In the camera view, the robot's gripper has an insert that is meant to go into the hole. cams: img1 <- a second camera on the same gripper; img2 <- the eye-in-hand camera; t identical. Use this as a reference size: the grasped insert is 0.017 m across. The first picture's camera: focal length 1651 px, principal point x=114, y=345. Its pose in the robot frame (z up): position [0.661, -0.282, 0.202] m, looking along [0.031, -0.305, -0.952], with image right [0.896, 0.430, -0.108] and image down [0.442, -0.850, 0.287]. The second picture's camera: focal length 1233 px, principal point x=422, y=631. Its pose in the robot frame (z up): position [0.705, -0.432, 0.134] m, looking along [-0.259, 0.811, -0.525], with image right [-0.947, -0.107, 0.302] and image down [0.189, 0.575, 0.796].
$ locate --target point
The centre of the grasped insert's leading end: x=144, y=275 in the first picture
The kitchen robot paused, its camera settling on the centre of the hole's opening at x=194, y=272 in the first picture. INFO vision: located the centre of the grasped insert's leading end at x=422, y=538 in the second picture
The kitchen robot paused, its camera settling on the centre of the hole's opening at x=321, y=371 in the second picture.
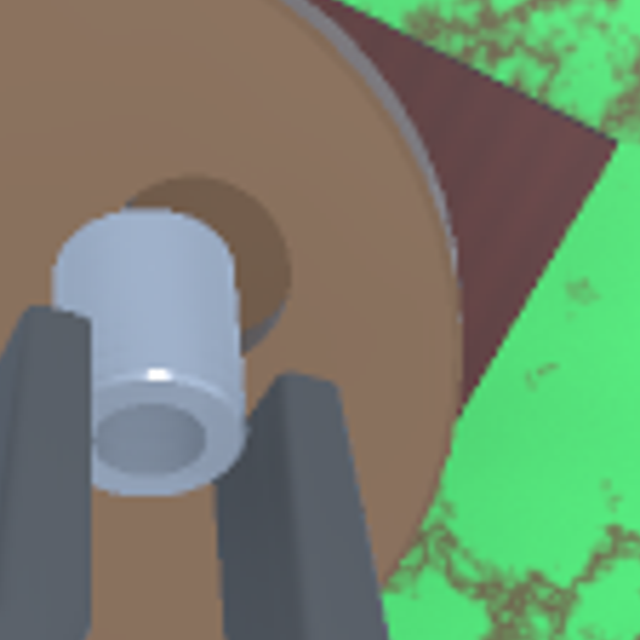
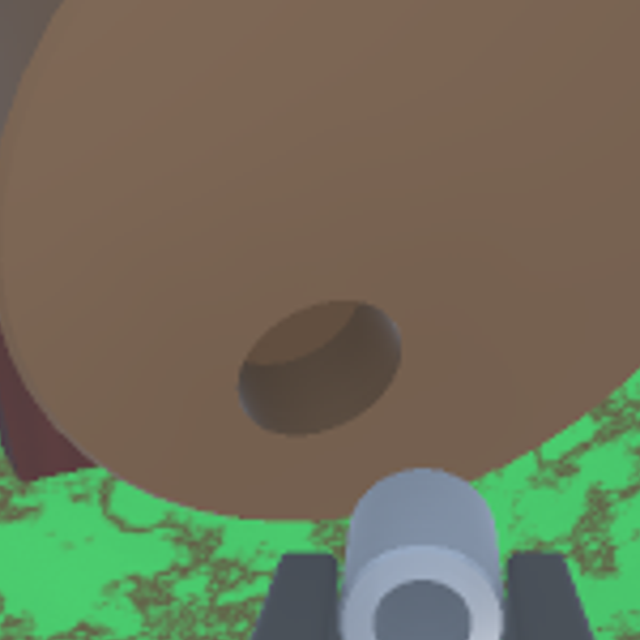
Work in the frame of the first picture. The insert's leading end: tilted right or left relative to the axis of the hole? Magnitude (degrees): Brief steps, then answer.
Leading end at x=144, y=275
10 mm back along its center line: x=146, y=354
If it were straight, that would be at x=125, y=298
The difference has a component of 18.3 px right
At about 10.97 px/mm, that's 18.3 / 10.97 = 1.7 mm
Its back end leans asin(1.7 / 10) = 10° that way, so its leading end points left
Answer: left, 10°
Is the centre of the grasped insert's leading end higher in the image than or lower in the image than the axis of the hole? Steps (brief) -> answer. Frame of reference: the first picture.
Leading end at x=144, y=275, hole at x=194, y=272
Gap along the axis ≈ 25.1 mm
Pushed straight in, it lands at x=182, y=227
Its miss has a component of 44.8 px up in the image
Scale that way ≈ 9.04 px/mm
Offset = 44.8 / 9.04 = 5.0 mm
Answer: higher
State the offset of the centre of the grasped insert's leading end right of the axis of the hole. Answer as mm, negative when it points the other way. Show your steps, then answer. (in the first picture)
Leading end at x=144, y=275, hole at x=194, y=272
Gap along the axis ≈ 25.1 mm
Pushed straight in, it lands at x=182, y=227
Its miss has a component of 12.4 px left
Scale that way ≈ 9.05 px/mm
Offset = 12.4 / 9.05 = 1.4 mm
Answer: -1.4
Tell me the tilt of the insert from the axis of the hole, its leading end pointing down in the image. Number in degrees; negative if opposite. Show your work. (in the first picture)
Leading end at x=144, y=275
10 mm back along its center line: x=146, y=354
If it were straight, that would be at x=125, y=298
The difference has a component of 59.7 px down in the image
At about 10.89 px/mm, that's 59.7 / 10.89 = 5.5 mm
Its back end leans asin(5.5 / 10) = 33° that way, so its leading end points up in the image
Answer: -33
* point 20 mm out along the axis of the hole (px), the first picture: x=166, y=314
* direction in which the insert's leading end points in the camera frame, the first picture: [-0.01, -0.74, 0.67]
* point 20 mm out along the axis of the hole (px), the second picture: x=381, y=490
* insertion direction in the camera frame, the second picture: [-0.38, -0.78, 0.50]
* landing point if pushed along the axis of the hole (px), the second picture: x=345, y=389
